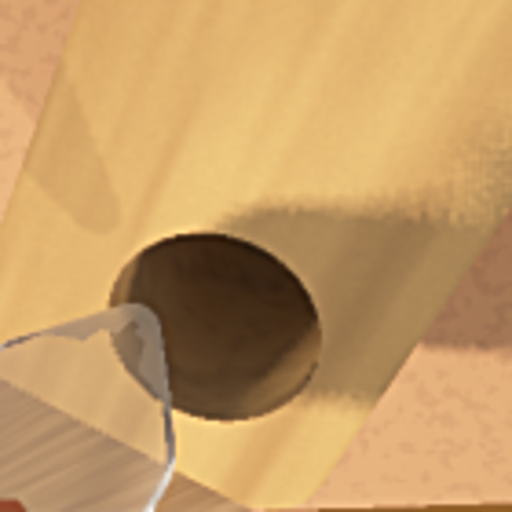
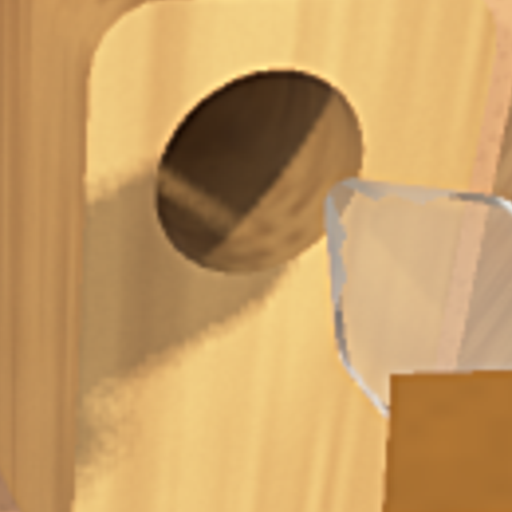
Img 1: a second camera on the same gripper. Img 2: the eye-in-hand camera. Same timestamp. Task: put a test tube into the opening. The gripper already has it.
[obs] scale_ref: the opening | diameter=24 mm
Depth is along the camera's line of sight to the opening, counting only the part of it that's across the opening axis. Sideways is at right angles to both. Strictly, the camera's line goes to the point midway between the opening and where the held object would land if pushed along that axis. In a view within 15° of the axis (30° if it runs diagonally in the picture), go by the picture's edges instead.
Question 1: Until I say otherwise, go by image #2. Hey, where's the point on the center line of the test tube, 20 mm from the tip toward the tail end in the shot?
(439, 297)

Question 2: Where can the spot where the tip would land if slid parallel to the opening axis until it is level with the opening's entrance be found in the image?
(321, 174)

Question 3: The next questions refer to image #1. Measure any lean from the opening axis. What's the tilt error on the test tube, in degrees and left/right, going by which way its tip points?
1.5° left

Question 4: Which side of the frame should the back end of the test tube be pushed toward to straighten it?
Left

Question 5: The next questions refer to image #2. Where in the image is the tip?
(348, 202)

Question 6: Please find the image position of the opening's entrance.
(262, 175)

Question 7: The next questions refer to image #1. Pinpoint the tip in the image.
(134, 325)

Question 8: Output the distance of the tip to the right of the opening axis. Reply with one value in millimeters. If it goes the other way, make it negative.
-7.1

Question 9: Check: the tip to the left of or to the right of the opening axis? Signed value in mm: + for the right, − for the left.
-7.1

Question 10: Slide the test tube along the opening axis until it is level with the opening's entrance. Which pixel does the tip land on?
(155, 297)

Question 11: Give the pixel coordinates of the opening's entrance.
(210, 330)

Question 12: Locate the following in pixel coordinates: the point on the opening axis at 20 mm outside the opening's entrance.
(147, 427)

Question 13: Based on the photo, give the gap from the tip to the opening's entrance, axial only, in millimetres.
6.4 mm

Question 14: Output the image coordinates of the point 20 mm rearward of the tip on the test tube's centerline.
(66, 429)
